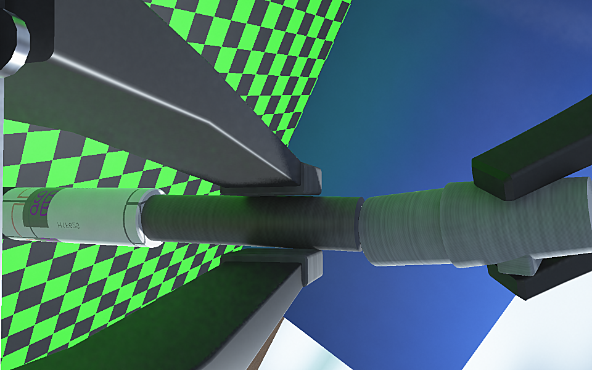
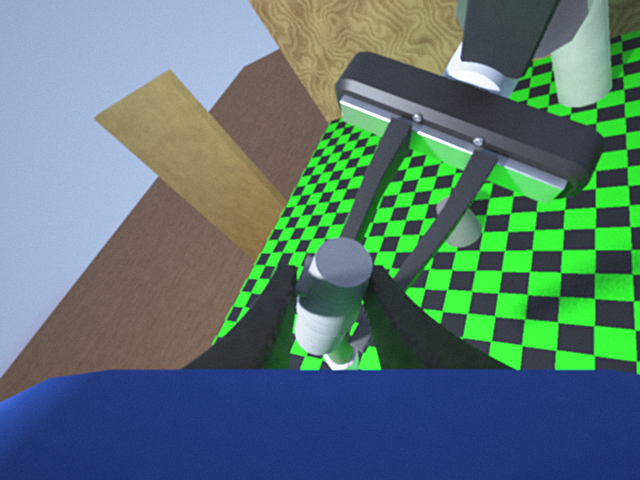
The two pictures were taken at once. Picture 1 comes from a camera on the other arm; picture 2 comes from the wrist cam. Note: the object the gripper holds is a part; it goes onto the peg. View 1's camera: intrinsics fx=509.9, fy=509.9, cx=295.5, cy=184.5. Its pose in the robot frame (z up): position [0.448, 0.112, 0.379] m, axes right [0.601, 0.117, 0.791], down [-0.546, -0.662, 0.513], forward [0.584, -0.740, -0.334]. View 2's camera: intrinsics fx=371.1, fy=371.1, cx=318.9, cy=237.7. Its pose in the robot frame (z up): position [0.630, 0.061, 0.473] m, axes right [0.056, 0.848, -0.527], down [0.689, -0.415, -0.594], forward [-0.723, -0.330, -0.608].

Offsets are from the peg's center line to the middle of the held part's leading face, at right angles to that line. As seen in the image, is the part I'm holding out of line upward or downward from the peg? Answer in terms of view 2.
downward
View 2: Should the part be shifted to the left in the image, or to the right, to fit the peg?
It should be shifted to the right.
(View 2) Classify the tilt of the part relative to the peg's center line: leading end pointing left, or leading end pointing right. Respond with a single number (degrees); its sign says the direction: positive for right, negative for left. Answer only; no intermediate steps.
-14
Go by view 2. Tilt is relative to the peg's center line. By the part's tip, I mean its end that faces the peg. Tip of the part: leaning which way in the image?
Left
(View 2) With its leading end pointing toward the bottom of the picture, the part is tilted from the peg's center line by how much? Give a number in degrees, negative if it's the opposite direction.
9
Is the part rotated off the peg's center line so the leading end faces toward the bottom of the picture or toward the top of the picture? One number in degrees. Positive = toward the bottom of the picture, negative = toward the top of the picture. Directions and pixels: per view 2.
9
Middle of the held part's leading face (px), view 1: (375, 231)
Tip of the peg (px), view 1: (361, 224)
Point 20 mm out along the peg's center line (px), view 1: (431, 226)
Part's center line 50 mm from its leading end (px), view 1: (560, 216)
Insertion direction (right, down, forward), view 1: [-0.93, 0.00, 0.36]
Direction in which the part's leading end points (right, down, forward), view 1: [-0.80, 0.12, 0.59]
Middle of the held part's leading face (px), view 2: (319, 331)
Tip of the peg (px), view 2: (330, 325)
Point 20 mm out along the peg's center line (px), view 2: (325, 314)
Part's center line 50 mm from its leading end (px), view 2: (339, 273)
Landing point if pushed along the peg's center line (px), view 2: (320, 332)
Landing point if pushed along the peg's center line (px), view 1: (364, 230)
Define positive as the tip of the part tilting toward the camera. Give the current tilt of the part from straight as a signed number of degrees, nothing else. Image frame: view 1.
-16
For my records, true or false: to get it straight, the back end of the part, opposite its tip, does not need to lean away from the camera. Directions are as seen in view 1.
False
